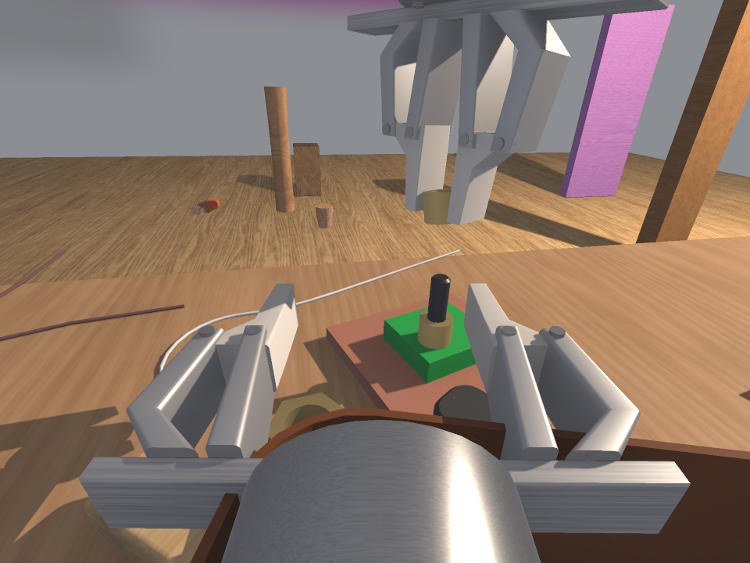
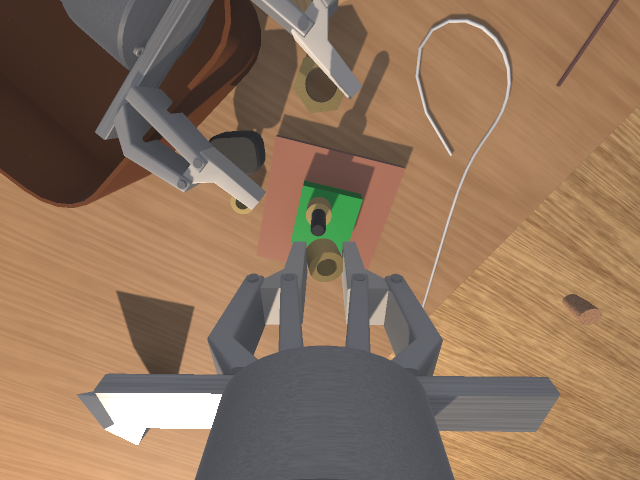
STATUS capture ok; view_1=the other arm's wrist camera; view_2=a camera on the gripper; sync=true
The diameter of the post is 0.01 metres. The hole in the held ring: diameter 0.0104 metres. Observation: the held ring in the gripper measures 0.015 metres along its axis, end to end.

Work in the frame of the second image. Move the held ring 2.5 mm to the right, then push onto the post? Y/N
No. That move goes the wrong way. Swing the held ring's rear end 11° to the left and 2° toward the viewer, pivoting on its leading end. Move the held ring 2.5 mm to the left. Then guide it straight on.
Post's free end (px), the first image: (441, 276)
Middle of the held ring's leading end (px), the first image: (443, 221)
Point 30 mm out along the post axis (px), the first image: (447, 220)
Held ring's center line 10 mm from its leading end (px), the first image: (442, 200)
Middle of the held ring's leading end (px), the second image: (321, 252)
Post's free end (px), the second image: (318, 230)
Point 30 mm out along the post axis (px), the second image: (316, 253)
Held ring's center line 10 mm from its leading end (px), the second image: (325, 262)
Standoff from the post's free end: 28.8 mm
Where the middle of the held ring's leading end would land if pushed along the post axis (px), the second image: (321, 230)
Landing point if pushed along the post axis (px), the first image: (437, 275)
